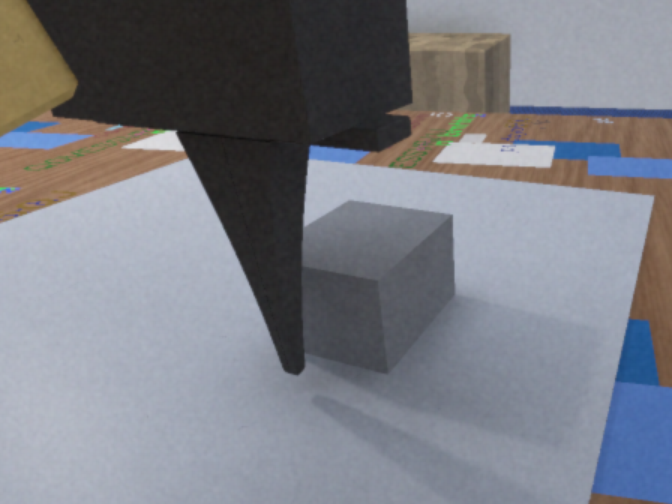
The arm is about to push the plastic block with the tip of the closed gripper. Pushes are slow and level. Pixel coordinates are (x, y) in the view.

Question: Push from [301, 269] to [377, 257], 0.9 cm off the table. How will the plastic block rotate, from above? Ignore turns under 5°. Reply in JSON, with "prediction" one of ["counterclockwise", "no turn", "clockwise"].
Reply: {"prediction": "clockwise"}
